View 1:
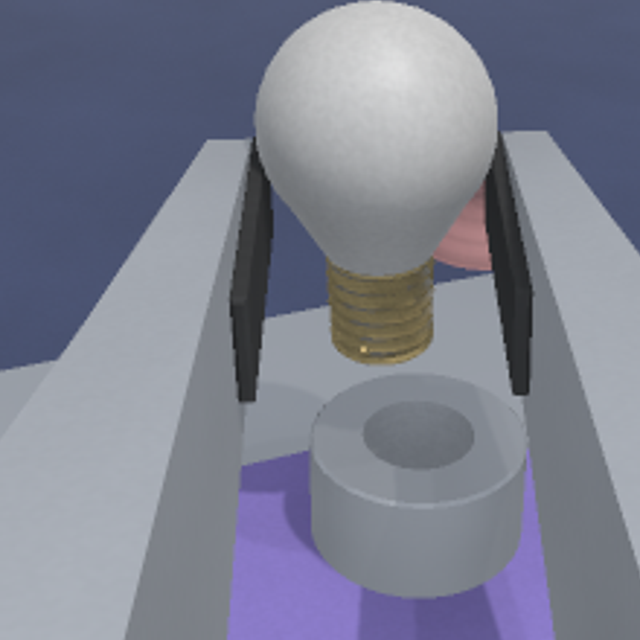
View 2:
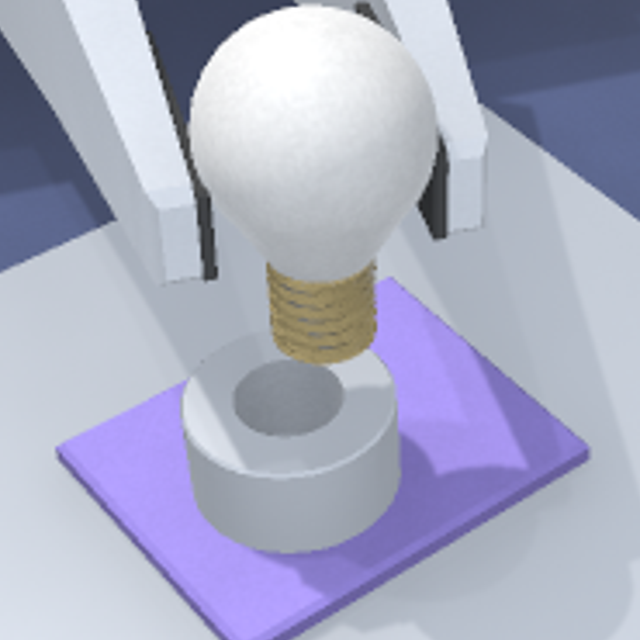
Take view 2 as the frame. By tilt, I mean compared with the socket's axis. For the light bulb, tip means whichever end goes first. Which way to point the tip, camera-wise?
Away from the camera.

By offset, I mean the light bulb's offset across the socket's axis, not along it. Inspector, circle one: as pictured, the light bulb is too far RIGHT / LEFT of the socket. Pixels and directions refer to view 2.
Right

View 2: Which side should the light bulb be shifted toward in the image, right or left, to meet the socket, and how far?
Left, 4.7 mm

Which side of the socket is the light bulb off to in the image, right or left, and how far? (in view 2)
Right, 4.7 mm

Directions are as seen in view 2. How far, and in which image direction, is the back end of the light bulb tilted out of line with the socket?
2° to the right

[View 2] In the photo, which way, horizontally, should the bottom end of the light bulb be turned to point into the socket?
Right

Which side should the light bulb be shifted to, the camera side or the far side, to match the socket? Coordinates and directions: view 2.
The far side, 2.0 mm.
